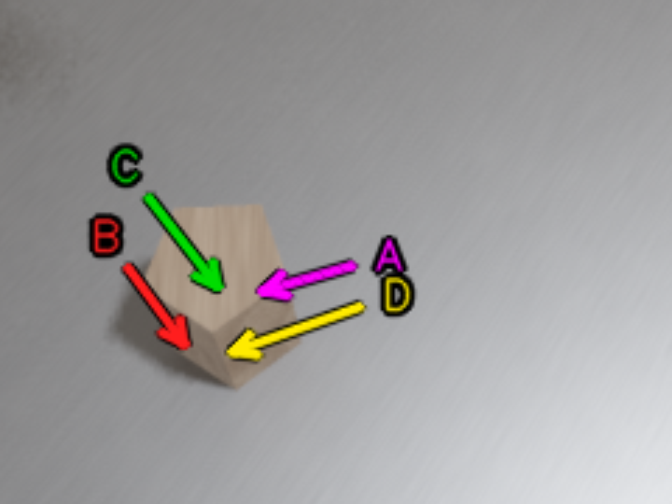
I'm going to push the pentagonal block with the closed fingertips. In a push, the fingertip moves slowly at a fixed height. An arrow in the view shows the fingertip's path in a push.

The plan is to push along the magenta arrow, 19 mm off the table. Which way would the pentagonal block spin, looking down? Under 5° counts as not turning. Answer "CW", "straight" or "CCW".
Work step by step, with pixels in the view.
The push goes from (351, 266) to (263, 291).
In the view, it goes mostly left.
The center of mass is at (227, 295). Projected to the push's height, it's at (229, 300).
The push's line passes through the center of mass.
Pushing left, through the center of mass, slides it with almost no turn.
Answer: straight
